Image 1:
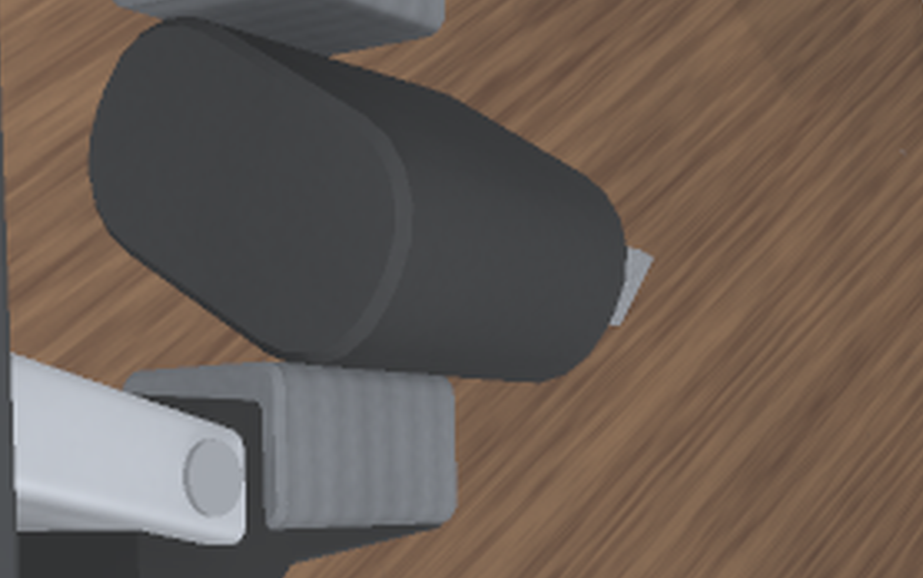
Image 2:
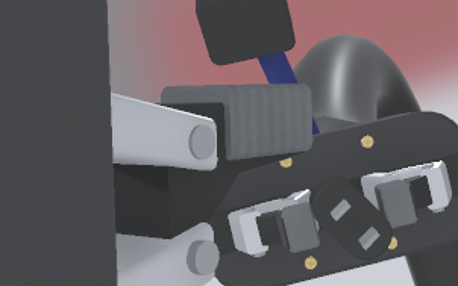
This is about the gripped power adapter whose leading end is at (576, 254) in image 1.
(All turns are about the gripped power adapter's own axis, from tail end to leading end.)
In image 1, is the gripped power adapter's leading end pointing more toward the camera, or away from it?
Away
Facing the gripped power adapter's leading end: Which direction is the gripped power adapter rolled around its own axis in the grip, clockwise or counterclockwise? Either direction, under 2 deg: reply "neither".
Counterclockwise
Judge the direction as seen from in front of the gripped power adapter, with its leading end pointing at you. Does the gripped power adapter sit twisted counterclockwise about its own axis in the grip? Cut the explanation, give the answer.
Yes
